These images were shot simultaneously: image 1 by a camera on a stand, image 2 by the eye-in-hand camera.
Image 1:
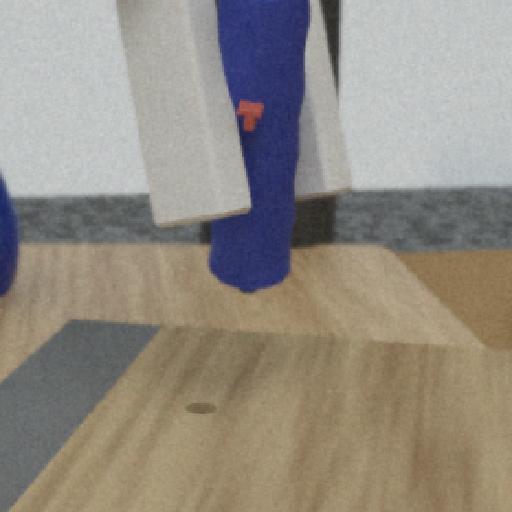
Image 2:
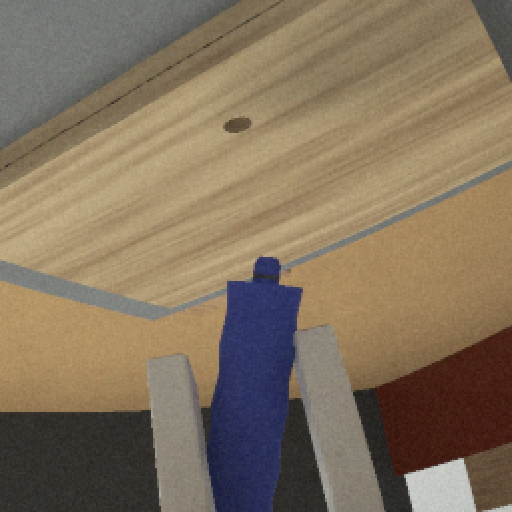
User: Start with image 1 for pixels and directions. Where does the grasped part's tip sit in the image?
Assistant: (248, 287)
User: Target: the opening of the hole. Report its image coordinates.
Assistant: (201, 408)
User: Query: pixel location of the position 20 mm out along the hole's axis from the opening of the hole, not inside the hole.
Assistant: (203, 292)
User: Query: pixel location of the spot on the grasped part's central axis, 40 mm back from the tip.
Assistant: (260, 68)
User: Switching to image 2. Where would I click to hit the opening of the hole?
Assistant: (237, 125)
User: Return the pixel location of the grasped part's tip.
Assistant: (268, 257)
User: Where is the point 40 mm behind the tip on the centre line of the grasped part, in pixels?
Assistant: (239, 480)
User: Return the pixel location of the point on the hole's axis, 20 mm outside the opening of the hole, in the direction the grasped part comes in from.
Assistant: (261, 225)
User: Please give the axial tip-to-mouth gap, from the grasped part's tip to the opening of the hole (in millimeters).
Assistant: 22.4 mm
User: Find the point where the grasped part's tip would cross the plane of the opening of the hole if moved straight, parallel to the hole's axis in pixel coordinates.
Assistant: (243, 149)
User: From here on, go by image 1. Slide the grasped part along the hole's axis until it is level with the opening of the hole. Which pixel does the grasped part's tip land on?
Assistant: (244, 420)
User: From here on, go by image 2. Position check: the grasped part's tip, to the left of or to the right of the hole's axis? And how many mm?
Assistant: 0.0 mm
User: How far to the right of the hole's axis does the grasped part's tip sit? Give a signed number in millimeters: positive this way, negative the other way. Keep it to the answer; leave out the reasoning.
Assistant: 0.0
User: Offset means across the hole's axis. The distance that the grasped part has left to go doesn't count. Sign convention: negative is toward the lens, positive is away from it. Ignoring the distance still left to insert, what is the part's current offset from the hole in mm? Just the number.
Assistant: 9.0
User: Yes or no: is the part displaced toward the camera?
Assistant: No
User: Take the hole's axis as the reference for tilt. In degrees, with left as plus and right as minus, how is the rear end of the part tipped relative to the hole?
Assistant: +19°
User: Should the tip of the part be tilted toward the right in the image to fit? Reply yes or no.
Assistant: no
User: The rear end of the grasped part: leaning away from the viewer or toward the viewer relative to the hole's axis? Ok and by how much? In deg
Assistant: away, 16 deg
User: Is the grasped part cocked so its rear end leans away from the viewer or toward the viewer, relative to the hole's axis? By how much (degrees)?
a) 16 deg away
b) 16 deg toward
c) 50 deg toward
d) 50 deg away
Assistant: a
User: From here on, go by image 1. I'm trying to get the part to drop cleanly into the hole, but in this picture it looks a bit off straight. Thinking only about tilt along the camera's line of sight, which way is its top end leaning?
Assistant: Toward the camera
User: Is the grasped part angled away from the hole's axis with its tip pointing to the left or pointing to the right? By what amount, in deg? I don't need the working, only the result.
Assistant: left, 1 deg
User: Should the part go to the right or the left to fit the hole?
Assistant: It should go to the left.
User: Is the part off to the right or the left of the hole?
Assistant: It's off to the right.
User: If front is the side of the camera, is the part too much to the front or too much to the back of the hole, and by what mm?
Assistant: Too much to the front, 5.3 mm.
